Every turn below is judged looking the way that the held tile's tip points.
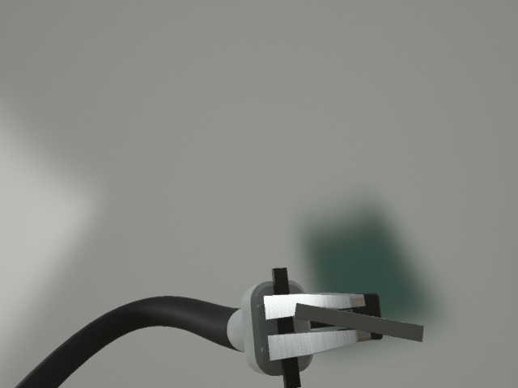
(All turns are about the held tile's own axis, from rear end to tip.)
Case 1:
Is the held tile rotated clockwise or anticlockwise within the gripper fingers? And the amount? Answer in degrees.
16 degrees anticlockwise

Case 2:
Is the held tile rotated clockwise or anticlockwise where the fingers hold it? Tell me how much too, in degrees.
16 degrees anticlockwise

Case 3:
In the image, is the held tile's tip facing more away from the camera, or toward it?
toward
